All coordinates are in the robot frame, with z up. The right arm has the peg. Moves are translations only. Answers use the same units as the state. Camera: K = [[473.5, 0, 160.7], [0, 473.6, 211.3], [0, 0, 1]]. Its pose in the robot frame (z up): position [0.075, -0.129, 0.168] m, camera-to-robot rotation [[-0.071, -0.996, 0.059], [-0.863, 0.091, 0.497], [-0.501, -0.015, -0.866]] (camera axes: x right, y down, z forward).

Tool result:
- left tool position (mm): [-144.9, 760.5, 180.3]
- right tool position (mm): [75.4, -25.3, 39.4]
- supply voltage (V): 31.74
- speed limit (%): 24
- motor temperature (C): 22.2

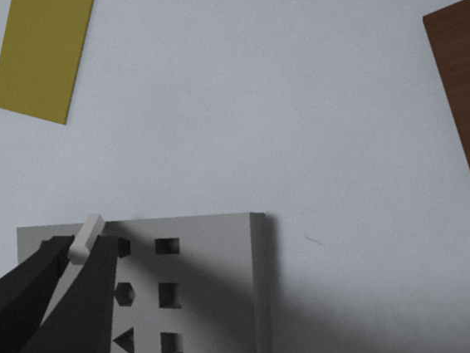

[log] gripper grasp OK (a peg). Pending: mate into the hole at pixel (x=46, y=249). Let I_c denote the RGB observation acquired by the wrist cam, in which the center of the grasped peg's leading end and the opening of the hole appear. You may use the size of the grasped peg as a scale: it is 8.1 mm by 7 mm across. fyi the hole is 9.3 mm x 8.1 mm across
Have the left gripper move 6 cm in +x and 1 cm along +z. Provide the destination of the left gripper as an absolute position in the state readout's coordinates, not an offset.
[-84.9, 760.5, 190.3]

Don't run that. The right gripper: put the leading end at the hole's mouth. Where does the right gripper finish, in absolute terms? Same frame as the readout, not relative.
[66.1, 5.0, 35.2]
